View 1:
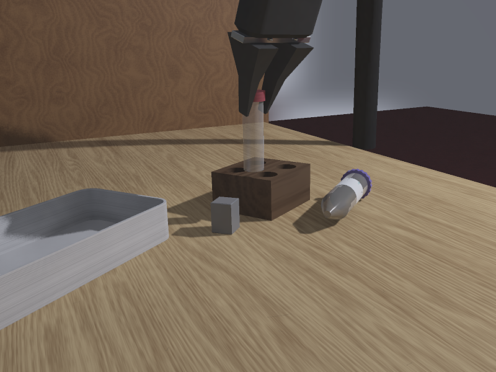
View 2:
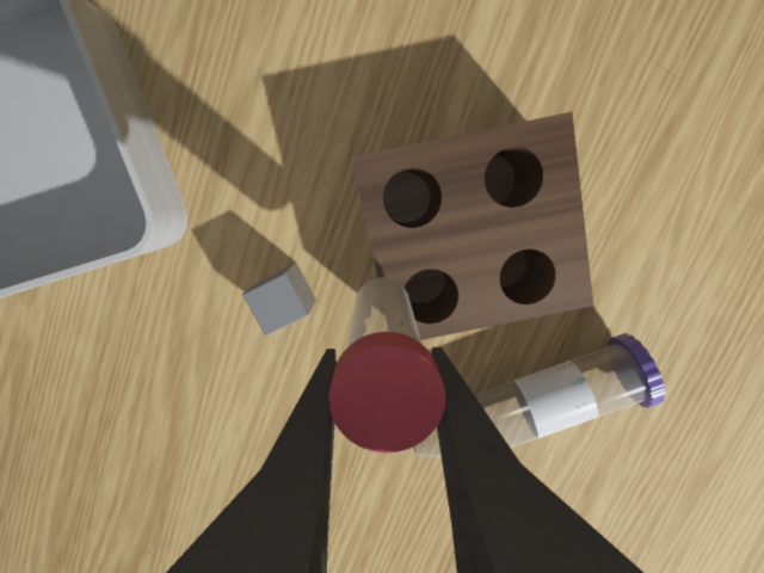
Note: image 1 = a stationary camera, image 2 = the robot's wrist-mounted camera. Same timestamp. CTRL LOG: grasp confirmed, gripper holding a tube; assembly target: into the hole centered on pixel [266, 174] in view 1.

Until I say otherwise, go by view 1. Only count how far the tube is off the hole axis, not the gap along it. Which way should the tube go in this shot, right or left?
It should go right.
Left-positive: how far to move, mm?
-14 mm
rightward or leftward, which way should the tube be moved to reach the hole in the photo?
rightward
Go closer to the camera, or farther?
Farther.
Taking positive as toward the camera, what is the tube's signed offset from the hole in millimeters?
+14 mm
